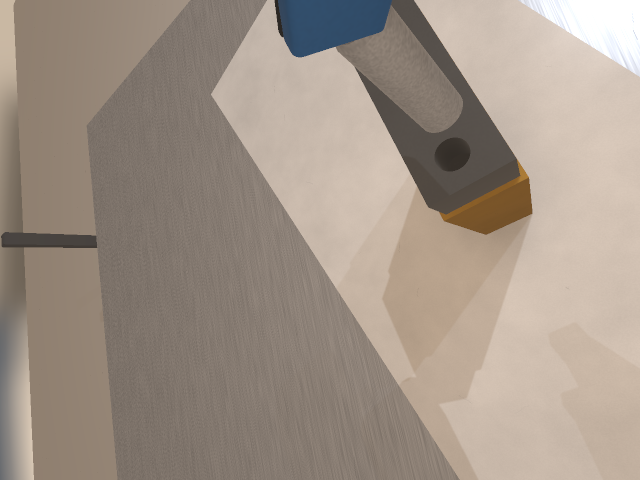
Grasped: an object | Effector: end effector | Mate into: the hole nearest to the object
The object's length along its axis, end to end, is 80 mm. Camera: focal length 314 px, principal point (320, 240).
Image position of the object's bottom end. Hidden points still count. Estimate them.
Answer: (442, 113)
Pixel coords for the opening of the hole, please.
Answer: (451, 154)
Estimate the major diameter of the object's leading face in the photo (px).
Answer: 39 px
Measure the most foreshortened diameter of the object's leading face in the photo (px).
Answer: 27 px
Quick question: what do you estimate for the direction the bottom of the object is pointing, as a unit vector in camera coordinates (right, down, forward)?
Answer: [0.69, 0.17, 0.70]
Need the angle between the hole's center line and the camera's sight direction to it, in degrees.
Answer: 20°
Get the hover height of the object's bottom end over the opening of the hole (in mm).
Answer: 26.4 mm
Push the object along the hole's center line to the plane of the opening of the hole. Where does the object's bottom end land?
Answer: (462, 143)
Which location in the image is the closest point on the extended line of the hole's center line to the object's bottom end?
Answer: (429, 128)
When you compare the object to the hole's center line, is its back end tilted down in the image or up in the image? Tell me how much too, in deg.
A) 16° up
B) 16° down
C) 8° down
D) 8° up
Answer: D
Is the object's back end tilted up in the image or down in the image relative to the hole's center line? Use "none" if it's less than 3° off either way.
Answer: up
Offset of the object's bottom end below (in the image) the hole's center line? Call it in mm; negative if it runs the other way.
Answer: -3.1
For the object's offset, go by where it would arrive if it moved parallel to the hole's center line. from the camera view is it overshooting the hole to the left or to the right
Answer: to the right
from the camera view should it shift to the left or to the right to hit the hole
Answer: to the left
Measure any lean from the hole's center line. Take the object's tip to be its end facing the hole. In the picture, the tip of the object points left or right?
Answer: right
